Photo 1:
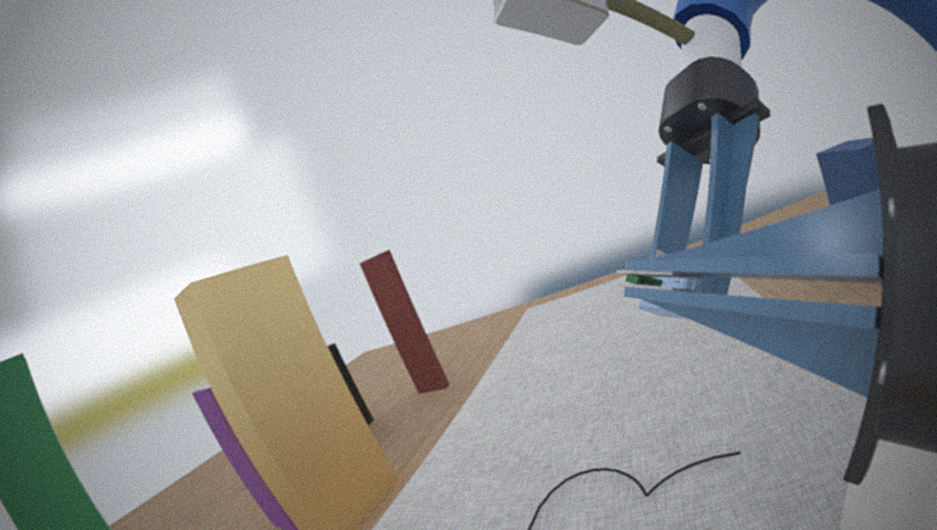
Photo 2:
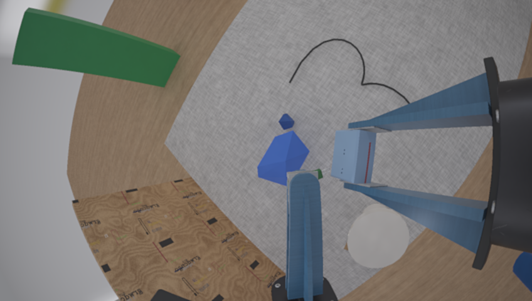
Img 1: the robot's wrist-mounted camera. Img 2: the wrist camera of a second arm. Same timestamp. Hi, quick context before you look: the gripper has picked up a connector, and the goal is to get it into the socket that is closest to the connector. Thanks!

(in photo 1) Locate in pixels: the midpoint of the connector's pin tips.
(662, 282)
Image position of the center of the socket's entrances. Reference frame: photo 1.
(676, 281)
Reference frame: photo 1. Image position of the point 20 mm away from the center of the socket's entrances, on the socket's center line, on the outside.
(645, 268)
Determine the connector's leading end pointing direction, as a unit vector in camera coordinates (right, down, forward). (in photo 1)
[0.81, 0.09, 0.57]
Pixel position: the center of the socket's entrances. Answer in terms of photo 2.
(341, 171)
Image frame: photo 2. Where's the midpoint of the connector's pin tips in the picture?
(329, 169)
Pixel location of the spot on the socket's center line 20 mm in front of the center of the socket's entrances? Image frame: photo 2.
(317, 169)
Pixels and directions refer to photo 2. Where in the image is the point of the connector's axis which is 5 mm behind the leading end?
(322, 172)
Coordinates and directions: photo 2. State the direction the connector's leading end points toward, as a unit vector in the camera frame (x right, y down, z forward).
[0.93, -0.36, 0.02]
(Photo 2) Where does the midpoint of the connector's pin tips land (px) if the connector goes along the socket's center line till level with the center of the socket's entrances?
(339, 170)
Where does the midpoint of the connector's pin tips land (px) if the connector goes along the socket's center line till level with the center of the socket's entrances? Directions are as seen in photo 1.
(675, 288)
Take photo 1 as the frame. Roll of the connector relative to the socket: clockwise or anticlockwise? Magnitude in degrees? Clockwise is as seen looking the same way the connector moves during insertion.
Can't tell exactly from this view: somewhere between 30° clockwise and 19° anticlockwise. I'd look again from closer, or from another side.
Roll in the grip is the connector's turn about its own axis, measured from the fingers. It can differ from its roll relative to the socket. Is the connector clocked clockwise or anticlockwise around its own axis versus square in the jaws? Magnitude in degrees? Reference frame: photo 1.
Unclear from this view: probably between 31° clockwise and 17° anticlockwise. A closer look or another angle would help.
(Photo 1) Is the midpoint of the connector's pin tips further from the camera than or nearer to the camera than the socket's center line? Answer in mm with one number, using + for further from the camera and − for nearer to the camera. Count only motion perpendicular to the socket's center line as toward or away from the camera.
-0.7
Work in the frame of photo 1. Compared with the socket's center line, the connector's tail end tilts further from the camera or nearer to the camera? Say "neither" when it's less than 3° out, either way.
Nearer
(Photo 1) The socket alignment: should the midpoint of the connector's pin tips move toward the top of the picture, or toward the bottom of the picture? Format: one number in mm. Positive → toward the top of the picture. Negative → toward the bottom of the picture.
+3.2
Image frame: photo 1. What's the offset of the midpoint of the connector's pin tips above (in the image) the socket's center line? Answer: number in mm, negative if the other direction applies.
-3.2
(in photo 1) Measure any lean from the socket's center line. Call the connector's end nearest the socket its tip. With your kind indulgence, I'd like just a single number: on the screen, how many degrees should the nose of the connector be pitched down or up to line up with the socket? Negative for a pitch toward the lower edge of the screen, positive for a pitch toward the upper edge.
-5°
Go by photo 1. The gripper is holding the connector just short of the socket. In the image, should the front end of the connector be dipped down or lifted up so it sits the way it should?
down
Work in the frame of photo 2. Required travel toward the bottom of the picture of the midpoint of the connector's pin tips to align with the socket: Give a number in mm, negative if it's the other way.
+0.5
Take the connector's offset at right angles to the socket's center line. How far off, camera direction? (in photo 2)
3.3 mm too far from the camera.
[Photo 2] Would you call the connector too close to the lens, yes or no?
No
